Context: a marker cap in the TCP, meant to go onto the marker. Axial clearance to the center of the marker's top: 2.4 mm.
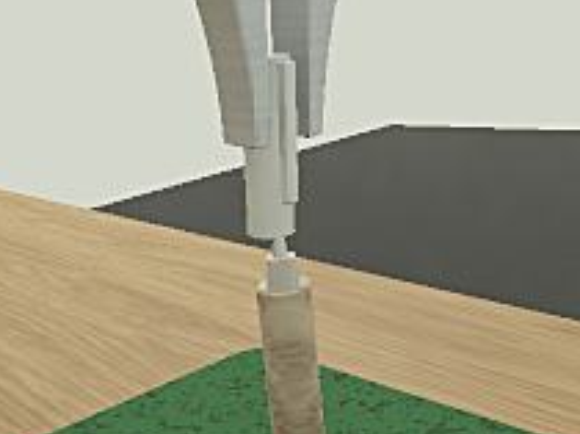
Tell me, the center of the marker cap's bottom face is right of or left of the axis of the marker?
left

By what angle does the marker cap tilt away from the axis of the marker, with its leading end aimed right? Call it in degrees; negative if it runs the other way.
-4

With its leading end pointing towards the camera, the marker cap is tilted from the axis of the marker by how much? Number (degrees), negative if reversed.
-1

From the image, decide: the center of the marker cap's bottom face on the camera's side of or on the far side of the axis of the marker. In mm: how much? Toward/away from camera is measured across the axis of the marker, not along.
Hard to tell from this view: somewhere between 13.0 mm to the camera's side and 1.0 mm to the camera's side. A closer look or another angle would help.
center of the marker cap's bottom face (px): [271, 232]
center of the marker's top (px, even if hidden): [278, 236]
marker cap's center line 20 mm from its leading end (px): [268, 158]
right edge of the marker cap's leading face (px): [294, 231]
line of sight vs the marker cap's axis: 74°
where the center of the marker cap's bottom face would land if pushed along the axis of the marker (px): [272, 241]
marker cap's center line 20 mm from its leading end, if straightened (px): [263, 158]
